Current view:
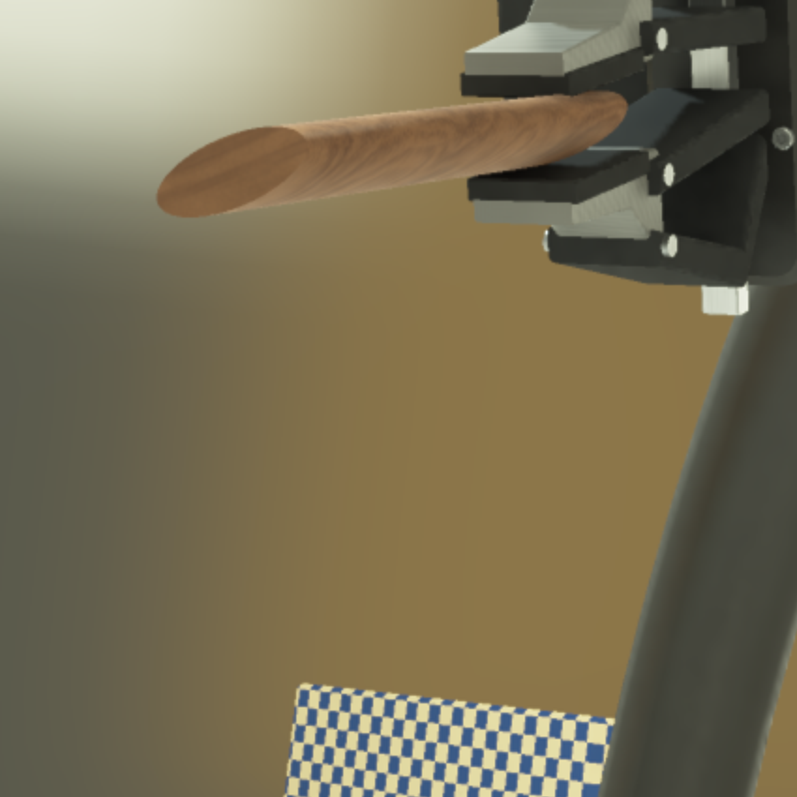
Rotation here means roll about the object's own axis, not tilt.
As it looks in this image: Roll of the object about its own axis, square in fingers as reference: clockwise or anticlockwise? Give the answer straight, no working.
anticlockwise

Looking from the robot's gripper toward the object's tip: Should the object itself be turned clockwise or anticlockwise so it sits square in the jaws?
anticlockwise

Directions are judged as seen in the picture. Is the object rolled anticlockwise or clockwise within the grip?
anticlockwise

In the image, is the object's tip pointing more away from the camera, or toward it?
toward
